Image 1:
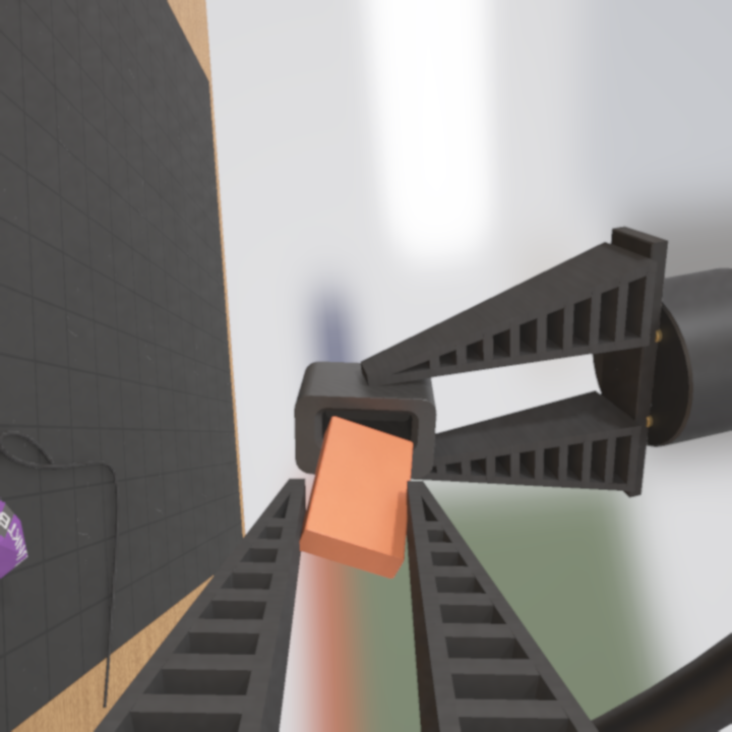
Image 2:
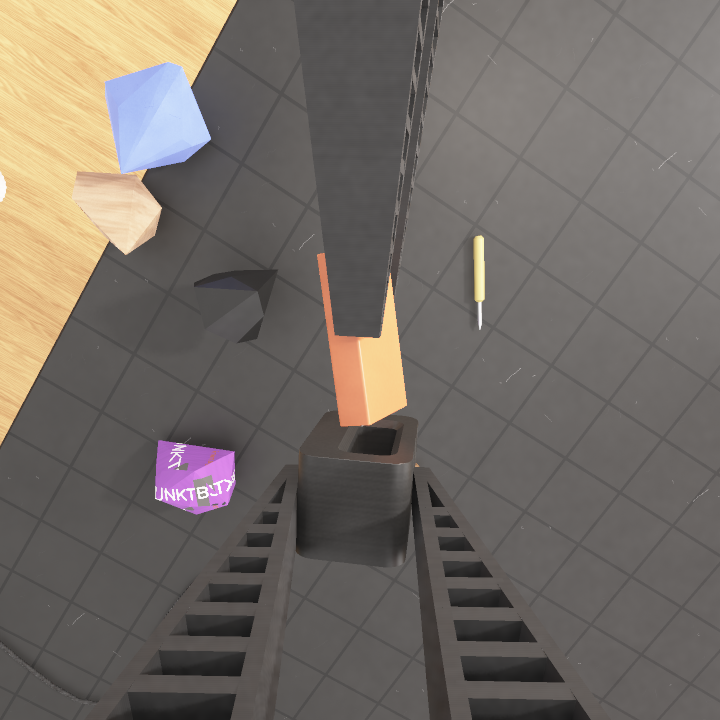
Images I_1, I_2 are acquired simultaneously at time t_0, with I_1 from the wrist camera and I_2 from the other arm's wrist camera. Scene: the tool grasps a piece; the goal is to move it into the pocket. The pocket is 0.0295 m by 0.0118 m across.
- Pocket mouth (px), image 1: [366, 430]
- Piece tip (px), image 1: [368, 439]
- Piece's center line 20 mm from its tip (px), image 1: [361, 484]
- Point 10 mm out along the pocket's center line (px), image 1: [365, 446]
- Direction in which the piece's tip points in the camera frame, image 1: [0.10, -0.57, 0.81]
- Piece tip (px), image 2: [375, 415]
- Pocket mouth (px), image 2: [373, 435]
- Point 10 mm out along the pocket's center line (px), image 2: [375, 400]
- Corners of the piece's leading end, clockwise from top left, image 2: [339, 426], [380, 406], [407, 405], [370, 425]
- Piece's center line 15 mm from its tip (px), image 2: [368, 362]
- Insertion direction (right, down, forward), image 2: [-0.05, 0.98, 0.20]
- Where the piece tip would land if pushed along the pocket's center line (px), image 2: [374, 436]
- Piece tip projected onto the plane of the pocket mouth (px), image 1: [369, 430]

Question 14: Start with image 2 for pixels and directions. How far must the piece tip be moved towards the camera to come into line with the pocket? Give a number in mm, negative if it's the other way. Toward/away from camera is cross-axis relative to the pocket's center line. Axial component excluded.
-1

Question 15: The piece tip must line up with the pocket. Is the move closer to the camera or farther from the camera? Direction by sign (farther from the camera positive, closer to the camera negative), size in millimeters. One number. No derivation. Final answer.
1

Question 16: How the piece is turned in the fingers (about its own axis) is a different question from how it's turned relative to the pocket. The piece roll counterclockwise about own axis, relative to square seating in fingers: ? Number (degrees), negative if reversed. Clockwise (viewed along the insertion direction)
-17

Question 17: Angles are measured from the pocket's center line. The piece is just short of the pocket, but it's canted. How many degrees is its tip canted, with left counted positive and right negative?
-11°

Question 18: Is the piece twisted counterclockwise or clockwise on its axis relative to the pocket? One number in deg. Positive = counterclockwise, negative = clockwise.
-18

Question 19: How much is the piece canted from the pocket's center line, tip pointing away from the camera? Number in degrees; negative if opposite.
-5

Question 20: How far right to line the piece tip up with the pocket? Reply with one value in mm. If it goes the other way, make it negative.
0

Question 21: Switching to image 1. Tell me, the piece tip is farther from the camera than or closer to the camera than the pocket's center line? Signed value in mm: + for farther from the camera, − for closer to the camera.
0

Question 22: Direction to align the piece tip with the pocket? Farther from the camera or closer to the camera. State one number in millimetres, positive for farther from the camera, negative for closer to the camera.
0

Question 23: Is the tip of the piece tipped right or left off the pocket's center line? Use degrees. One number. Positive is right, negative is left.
4

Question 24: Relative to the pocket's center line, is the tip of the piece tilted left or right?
Right
